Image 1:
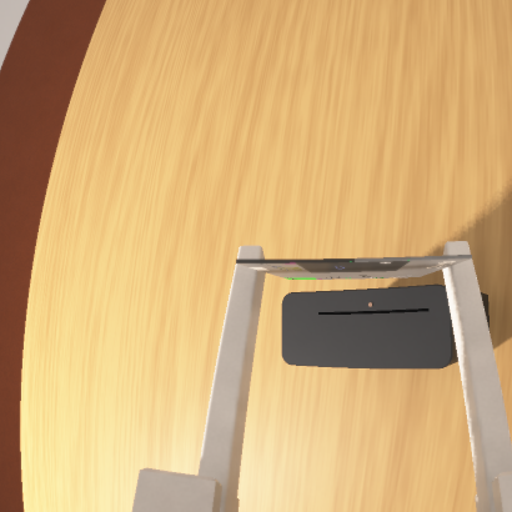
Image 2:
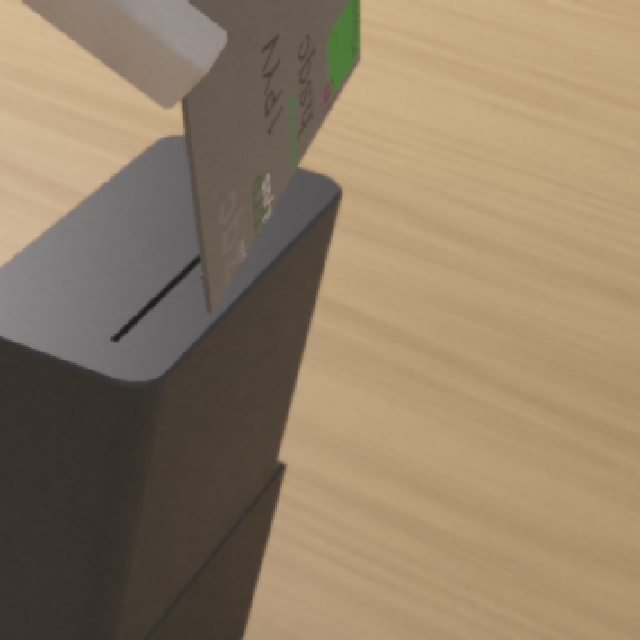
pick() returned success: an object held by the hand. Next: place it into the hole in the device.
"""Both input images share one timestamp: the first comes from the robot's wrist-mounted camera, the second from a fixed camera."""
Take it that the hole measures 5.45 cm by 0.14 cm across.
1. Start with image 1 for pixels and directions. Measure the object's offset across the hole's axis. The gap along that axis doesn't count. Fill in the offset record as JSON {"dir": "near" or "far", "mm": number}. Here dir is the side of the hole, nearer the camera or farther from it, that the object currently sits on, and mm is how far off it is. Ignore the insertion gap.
{"dir": "far", "mm": 0.7}
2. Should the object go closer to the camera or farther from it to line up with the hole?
Closer
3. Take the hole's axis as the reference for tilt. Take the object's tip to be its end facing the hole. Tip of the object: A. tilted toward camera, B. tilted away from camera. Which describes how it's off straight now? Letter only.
B
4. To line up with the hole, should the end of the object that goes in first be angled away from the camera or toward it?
toward
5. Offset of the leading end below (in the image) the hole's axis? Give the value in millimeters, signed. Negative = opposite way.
-13.8
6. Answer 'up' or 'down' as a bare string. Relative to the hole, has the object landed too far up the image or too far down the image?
up
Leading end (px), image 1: (354, 277)
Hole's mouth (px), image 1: (370, 312)
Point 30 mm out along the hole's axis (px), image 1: (340, 310)
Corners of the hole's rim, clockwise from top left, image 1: (320, 312), (426, 308), (426, 311), (320, 314)
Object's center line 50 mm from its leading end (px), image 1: (354, 270)
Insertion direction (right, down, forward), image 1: [0.46, 0.24, 0.86]
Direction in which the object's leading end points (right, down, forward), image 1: [0.04, 0.21, 0.98]
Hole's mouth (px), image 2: (186, 270)
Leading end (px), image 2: (286, 182)
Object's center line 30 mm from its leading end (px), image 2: (277, 32)
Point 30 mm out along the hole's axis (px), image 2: (218, 98)
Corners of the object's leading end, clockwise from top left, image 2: (351, 65), (356, 66), (216, 307), (210, 305)
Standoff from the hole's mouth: 20.8 mm
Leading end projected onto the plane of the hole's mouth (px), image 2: (260, 300)
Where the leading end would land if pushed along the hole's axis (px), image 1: (373, 282)
